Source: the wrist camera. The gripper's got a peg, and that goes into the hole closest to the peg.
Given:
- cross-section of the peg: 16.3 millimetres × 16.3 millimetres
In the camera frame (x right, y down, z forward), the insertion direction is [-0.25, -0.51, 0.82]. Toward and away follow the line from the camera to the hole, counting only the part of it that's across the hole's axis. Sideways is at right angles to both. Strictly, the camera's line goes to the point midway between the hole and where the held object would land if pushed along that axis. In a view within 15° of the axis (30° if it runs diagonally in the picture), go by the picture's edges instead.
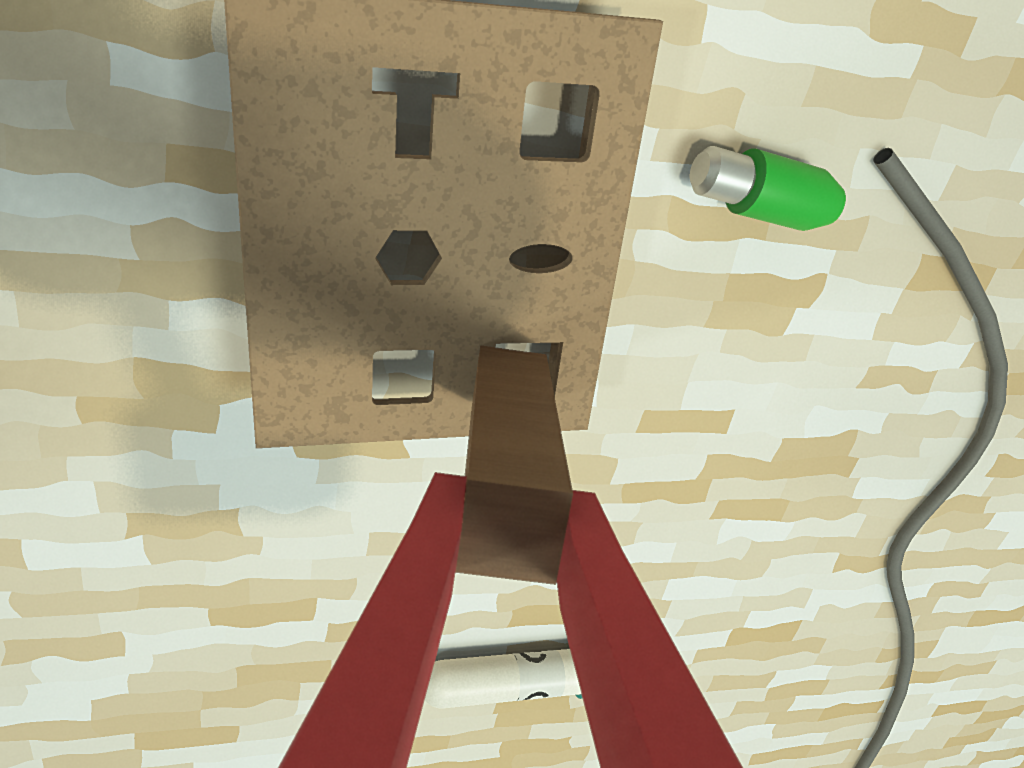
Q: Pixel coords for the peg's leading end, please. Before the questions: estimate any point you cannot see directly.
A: [508, 381]
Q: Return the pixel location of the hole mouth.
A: [526, 373]
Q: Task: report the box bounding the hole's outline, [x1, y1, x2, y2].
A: [489, 342, 563, 404]
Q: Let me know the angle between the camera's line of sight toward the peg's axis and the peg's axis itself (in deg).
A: 18.1°
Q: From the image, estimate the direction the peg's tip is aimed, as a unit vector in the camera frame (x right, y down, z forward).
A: [-0.01, -0.31, 0.95]
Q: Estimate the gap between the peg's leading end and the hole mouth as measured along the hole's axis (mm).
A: 4 mm
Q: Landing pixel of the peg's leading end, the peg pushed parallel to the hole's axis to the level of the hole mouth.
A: [504, 373]
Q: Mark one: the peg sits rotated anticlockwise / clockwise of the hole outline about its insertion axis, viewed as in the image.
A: clockwise
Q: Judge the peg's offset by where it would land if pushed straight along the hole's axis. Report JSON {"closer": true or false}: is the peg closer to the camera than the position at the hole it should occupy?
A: {"closer": true}
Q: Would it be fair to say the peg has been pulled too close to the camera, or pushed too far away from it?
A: pulled
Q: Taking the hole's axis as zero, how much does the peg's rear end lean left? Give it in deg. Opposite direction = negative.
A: +6.9
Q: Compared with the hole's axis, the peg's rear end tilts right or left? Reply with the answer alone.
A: left
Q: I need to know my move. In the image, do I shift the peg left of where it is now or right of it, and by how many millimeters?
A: Right of it, 5 mm
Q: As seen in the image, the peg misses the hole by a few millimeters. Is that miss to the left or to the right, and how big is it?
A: To the left, 5 mm
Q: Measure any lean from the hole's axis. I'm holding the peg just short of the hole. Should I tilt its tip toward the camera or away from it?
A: Toward the camera.
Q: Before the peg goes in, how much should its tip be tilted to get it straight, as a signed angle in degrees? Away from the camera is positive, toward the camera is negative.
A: -18.0°
